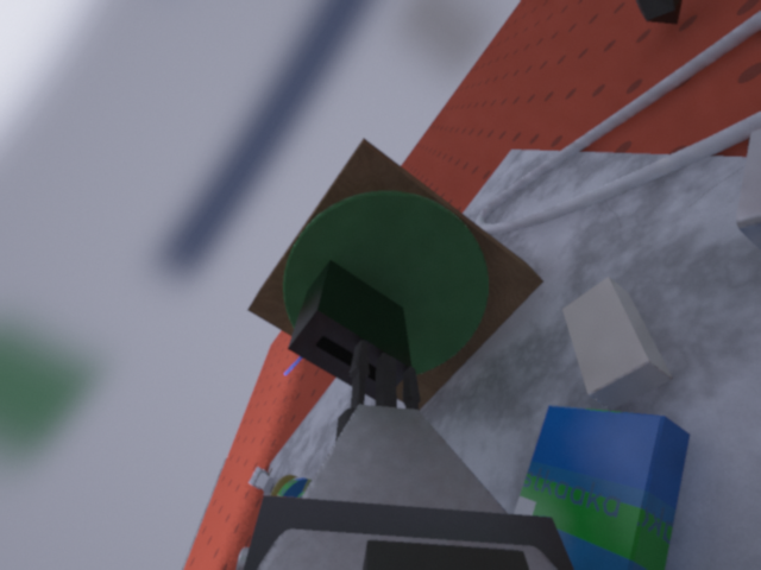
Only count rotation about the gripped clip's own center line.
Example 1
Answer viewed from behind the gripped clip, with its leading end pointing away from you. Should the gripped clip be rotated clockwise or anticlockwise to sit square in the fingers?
Anticlockwise
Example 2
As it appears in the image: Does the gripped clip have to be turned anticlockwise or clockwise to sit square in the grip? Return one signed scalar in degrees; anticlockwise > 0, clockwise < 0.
29
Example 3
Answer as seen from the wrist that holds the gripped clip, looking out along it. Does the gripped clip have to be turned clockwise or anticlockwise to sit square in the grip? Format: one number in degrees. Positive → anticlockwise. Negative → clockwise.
29
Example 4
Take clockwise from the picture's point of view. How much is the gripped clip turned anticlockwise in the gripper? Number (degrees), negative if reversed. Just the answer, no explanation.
-29
